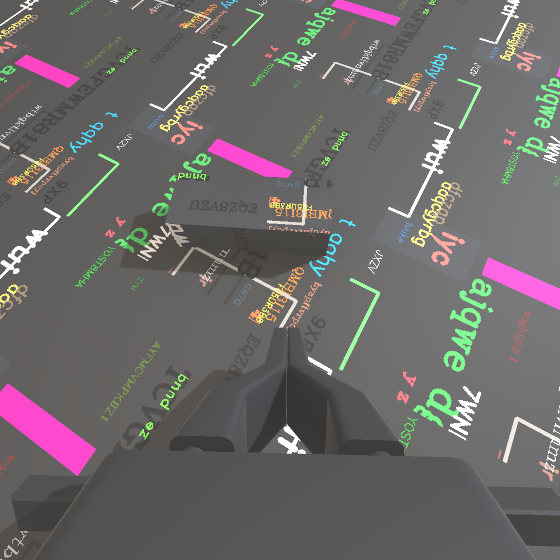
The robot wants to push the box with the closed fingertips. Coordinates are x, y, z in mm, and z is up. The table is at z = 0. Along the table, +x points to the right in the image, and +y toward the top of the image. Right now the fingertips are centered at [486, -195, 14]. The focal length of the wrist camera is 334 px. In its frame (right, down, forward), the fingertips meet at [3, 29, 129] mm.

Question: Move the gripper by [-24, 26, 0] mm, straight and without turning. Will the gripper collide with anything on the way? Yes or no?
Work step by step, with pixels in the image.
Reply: Path of the gripper's tip: [287, 354] to [229, 292]
Height above the table: 14 mm to 14 mm
Nothing is in the way.
Answer: No
